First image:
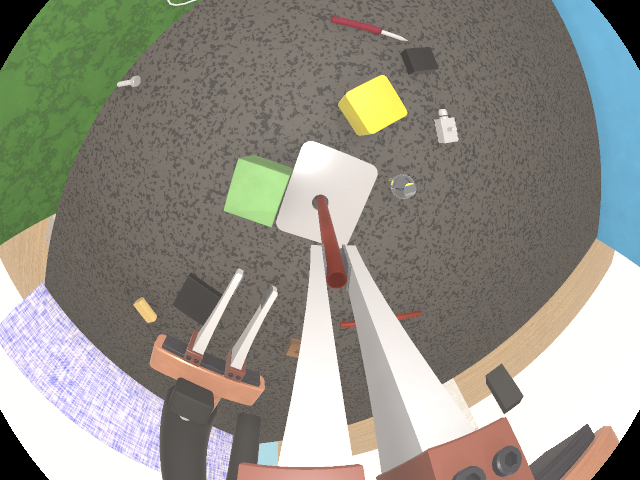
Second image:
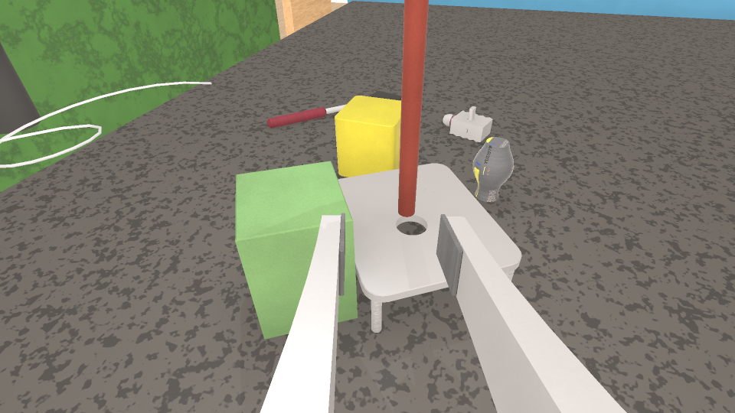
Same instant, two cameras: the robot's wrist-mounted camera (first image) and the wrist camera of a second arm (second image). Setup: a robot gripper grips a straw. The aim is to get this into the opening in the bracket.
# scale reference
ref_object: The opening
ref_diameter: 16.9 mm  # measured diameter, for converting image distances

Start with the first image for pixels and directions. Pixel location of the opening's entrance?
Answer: (320, 202)

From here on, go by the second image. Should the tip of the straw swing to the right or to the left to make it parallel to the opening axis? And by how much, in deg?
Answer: 0 degrees

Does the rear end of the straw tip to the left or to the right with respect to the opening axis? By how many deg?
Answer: 0 degrees

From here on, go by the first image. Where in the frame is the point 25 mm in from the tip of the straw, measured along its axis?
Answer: (322, 206)

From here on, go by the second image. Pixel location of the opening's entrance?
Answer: (411, 224)

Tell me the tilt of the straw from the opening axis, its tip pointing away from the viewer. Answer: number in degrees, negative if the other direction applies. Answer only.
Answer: 2

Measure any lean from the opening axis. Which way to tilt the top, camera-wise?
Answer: Away from the camera.

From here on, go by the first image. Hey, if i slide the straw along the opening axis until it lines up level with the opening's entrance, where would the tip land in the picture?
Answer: (320, 198)

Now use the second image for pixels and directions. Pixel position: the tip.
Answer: (406, 211)

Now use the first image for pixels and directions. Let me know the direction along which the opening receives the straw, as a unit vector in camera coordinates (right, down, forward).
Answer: [-0.07, -0.40, 0.91]

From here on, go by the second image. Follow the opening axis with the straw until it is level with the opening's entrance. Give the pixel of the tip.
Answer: (405, 219)

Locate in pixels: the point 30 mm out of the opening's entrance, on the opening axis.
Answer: (415, 177)

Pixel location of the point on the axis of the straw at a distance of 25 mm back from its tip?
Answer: (408, 172)

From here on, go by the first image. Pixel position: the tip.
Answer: (321, 199)

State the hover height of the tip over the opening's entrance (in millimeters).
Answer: 5.8 mm

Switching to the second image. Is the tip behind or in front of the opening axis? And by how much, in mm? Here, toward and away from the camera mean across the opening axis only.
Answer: Behind, 3.7 mm

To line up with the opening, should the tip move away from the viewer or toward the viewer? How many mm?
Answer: Toward, 3.7 mm
